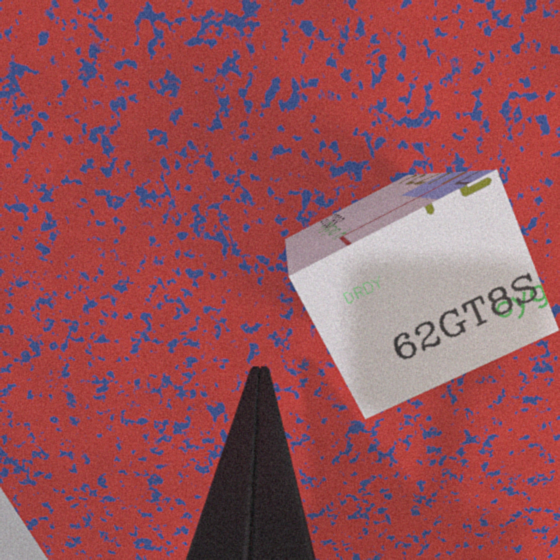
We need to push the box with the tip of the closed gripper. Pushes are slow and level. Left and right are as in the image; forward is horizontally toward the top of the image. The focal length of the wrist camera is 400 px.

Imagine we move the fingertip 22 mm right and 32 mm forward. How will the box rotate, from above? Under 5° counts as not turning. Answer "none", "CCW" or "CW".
CW

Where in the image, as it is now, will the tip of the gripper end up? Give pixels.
[326, 280]

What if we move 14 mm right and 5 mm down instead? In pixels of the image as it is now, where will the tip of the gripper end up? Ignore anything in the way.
[299, 363]

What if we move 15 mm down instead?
[261, 351]

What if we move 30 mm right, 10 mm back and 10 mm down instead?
[340, 381]

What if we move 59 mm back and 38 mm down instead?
[265, 447]
